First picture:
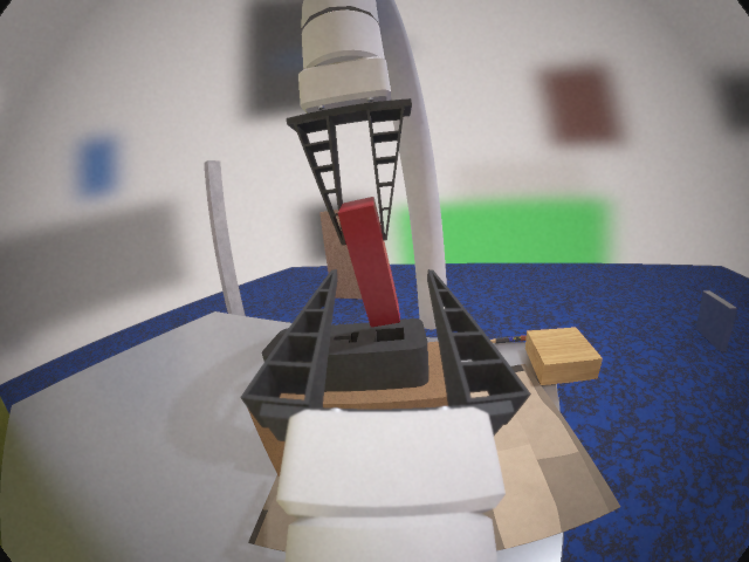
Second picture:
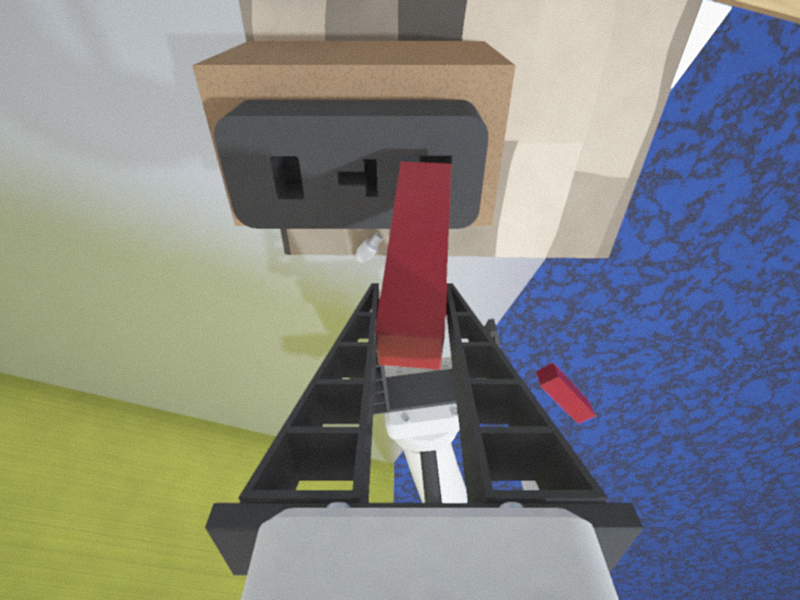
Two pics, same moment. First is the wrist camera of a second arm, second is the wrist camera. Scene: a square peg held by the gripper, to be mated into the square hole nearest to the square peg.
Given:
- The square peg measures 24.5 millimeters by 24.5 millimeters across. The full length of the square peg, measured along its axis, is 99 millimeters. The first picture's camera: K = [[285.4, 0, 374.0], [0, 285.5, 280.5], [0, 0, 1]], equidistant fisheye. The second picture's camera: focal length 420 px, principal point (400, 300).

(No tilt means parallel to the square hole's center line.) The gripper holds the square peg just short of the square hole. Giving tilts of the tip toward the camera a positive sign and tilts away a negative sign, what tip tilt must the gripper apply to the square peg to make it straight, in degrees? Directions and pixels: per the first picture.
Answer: +15.6°
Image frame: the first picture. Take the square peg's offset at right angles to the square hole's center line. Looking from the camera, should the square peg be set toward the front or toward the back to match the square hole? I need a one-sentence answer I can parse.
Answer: It should be set toward the front.
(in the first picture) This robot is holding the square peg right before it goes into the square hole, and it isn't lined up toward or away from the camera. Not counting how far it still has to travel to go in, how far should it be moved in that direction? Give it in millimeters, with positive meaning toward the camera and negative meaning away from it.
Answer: +4.0 mm
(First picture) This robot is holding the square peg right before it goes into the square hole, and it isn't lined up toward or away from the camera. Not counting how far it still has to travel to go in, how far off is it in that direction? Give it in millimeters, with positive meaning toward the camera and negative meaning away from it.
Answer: -4.0 mm
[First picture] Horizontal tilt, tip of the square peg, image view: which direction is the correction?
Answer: Left
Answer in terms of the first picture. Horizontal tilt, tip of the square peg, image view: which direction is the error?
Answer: Right
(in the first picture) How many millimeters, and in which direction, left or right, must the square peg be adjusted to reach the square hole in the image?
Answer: 1.8 mm, right
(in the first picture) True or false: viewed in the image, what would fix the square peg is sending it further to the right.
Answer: True
